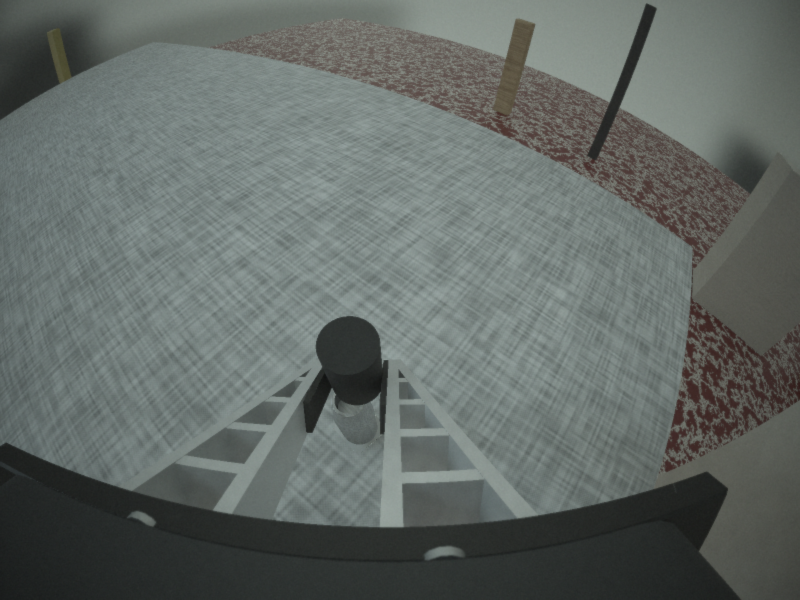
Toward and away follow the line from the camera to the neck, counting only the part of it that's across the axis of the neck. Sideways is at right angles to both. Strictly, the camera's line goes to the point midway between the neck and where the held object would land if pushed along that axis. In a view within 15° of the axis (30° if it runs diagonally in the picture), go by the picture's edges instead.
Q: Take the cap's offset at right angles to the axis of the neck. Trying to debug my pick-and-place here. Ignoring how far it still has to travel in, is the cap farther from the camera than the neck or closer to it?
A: Closer
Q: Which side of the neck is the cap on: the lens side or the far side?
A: the lens side
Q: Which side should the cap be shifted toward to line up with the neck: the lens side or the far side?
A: the far side
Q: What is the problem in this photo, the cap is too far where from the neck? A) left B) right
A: B
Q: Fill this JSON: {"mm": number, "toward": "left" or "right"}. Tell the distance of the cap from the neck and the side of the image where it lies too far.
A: {"mm": 5.7, "toward": "right"}
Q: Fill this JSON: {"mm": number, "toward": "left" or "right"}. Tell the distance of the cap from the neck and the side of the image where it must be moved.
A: {"mm": 5.7, "toward": "left"}
